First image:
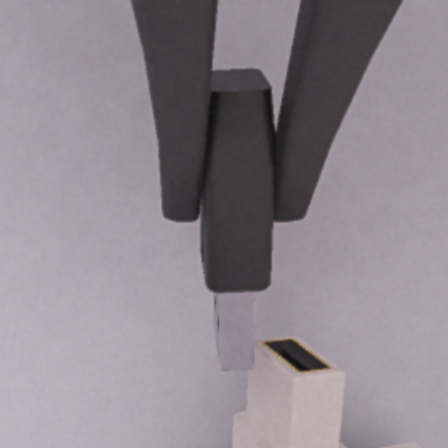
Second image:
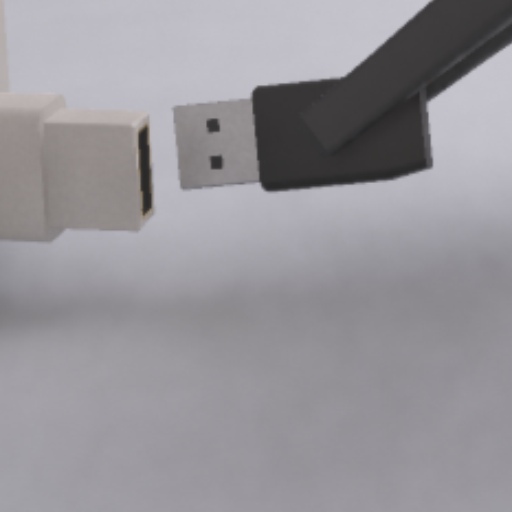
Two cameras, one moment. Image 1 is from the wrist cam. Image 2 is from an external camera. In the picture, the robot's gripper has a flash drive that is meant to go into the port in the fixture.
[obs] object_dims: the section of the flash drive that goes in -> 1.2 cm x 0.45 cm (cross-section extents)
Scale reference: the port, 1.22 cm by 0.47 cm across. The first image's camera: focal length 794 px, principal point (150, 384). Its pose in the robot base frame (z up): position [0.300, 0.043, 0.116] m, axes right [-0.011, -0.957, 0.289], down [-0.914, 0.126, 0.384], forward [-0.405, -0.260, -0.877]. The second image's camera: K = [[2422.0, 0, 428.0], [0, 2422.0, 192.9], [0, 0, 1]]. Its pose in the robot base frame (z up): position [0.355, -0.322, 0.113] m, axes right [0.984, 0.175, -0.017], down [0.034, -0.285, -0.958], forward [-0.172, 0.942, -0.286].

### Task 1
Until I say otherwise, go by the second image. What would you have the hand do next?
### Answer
Swing the flash drive's rear end 8 degrees down in the image and 2 degrees closer to the camera, pivoting on its tip. Turn it 17 degrees counterclockwise, as seen from its rear end. Move the flash drive 3 mm down in the image and 9 mm closer to the camera. Then guide it straight in.
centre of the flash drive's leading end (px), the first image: (233, 349)
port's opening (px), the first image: (295, 354)
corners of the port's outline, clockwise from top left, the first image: (263, 342), (291, 338), (330, 368), (299, 372)
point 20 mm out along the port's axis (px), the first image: (305, 216)
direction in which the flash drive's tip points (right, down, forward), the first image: [0.05, 0.85, 0.52]
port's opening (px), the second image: (144, 171)
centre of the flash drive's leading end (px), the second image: (179, 148)
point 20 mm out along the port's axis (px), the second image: (283, 175)
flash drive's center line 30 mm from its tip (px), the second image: (384, 127)
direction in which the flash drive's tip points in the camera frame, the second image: [-0.99, 0.10, 0.14]
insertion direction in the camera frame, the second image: [-0.98, -0.03, 0.17]
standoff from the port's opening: 2 mm
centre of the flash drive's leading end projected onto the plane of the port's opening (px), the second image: (164, 147)
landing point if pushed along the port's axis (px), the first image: (232, 364)
